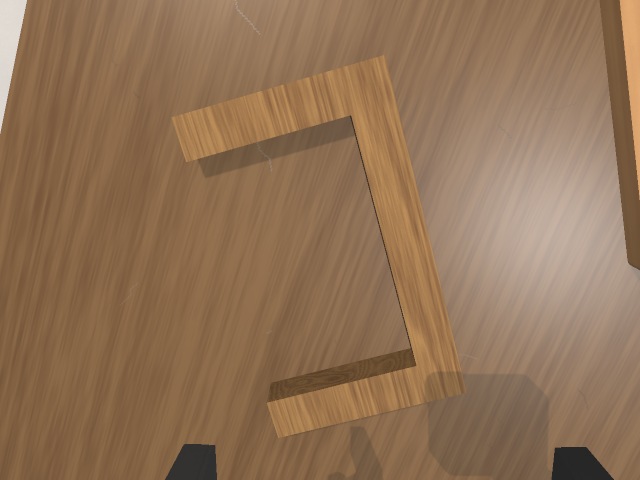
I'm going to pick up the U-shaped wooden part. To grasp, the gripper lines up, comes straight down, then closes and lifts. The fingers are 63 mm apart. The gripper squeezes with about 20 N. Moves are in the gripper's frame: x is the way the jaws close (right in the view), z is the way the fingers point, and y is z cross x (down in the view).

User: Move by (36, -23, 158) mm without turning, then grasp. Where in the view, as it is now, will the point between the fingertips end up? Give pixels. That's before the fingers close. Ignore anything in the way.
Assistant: (431, 207)

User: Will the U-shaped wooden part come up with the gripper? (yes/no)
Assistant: yes

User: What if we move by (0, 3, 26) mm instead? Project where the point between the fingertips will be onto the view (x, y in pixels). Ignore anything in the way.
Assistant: (374, 415)

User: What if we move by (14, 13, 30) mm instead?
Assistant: (426, 444)
